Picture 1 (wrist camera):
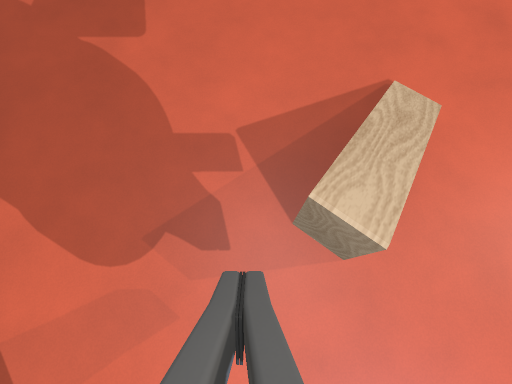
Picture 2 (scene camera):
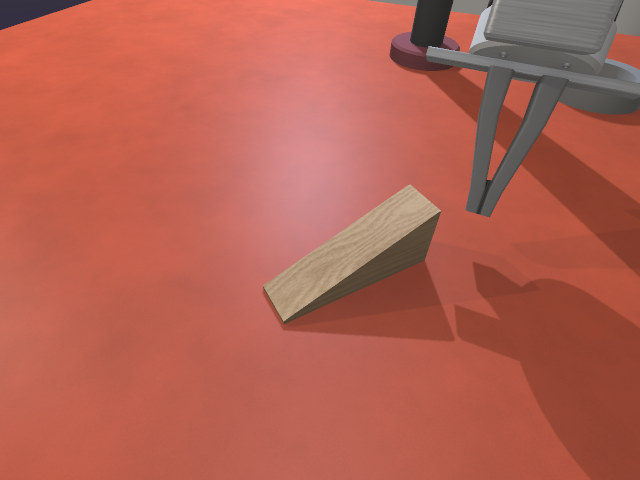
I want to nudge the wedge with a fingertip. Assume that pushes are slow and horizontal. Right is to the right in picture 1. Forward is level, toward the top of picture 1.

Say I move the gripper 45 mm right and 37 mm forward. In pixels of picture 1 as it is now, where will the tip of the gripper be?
[354, 193]

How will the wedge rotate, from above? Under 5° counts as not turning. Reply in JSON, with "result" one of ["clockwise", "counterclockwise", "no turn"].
{"result": "no turn"}

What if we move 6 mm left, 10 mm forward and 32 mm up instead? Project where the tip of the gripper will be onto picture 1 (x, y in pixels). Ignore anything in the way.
[213, 253]

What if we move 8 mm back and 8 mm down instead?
[244, 314]

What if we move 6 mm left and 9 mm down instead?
[229, 290]

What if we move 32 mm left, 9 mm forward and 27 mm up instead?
[124, 259]

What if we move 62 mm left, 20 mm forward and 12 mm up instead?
[63, 230]
